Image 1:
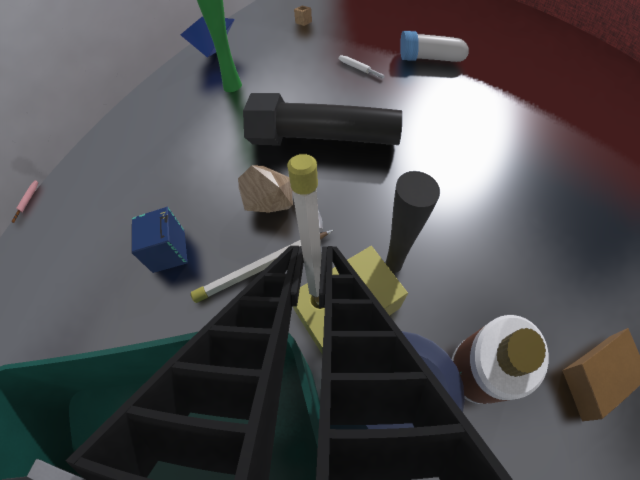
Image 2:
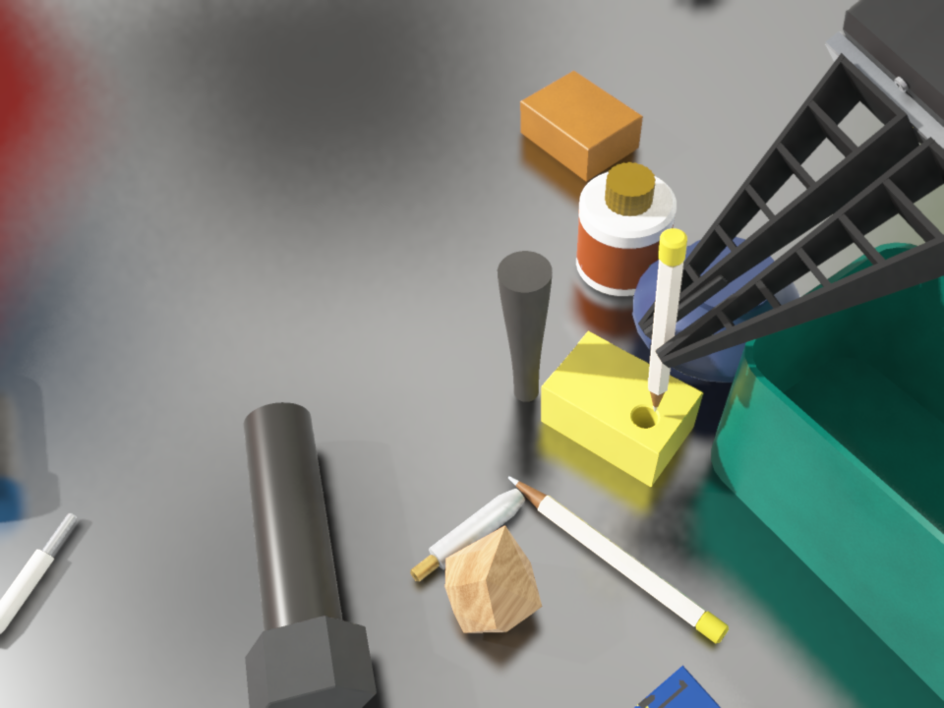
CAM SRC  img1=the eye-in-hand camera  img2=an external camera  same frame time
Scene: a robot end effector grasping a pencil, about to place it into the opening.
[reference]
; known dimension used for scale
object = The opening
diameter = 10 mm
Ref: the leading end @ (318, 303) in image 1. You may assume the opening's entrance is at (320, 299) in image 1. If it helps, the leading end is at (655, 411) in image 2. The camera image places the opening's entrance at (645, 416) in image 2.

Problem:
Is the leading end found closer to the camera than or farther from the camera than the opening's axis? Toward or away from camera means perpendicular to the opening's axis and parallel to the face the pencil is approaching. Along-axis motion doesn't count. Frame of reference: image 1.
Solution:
Closer
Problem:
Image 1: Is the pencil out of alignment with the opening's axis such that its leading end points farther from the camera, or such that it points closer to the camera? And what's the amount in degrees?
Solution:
3 deg closer
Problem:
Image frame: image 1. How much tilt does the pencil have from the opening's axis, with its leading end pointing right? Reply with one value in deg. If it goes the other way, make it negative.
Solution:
-1
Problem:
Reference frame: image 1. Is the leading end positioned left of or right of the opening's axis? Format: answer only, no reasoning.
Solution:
Left
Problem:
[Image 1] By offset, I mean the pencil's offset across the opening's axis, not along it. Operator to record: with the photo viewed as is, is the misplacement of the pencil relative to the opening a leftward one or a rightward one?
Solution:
Leftward
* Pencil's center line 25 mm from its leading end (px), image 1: (315, 282)
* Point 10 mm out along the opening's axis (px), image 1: (319, 292)
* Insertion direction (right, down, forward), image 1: [0.04, 0.48, 0.88]
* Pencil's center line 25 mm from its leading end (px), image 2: (659, 375)
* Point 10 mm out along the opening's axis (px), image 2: (647, 402)
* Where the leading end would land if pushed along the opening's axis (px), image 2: (654, 415)
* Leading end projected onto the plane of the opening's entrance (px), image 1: (318, 305)
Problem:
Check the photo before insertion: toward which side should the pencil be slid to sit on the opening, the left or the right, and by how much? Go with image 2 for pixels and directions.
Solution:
The left, 3 mm
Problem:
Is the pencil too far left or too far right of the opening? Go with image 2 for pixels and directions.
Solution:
right
